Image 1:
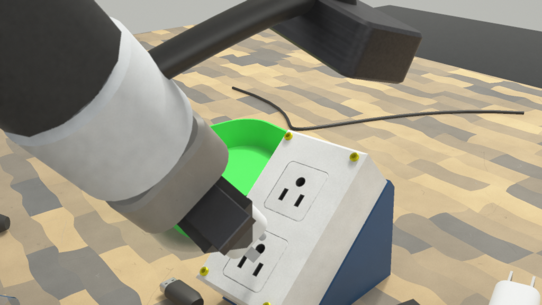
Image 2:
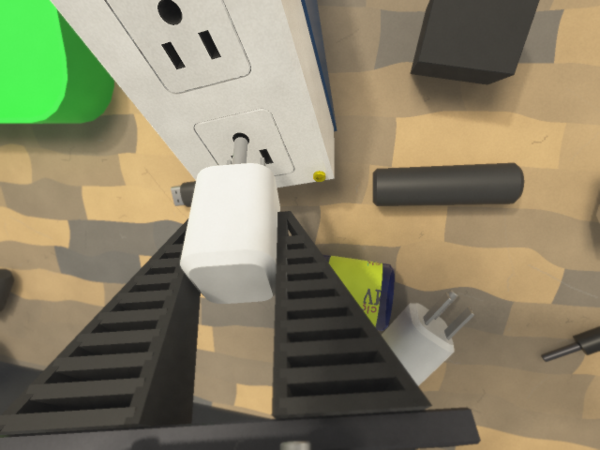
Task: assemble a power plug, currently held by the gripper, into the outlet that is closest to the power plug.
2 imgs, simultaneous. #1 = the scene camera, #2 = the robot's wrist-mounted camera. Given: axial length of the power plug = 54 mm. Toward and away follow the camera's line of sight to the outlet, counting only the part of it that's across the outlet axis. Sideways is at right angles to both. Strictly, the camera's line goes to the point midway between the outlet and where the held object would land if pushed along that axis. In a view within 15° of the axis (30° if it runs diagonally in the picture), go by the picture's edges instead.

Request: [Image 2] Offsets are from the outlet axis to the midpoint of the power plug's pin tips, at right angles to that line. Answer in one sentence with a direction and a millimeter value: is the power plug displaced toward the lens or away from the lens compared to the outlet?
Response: It is displaced 6.1 mm toward the lens.
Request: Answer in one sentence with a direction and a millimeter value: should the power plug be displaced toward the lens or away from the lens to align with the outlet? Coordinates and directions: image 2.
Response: It should be displaced 6.1 mm away from the lens.
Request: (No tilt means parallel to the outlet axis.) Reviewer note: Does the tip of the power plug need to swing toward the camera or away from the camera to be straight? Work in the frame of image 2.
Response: The tip needs to swing 3° toward the camera.
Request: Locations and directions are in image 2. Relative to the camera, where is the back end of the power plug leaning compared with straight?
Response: Toward the camera
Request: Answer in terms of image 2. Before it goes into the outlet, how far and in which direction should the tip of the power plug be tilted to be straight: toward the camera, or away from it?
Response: 3° toward the camera
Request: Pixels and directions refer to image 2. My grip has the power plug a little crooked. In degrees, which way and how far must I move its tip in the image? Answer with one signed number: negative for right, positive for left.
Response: -5°
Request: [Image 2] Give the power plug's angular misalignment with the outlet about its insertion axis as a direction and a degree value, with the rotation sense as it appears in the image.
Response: clockwise 13 deg
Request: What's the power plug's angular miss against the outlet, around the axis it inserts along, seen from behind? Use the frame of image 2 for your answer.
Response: 13 degrees clockwise
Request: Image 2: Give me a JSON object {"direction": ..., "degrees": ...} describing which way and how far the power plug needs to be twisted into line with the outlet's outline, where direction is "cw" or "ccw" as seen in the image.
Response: {"direction": "ccw", "degrees": 13}
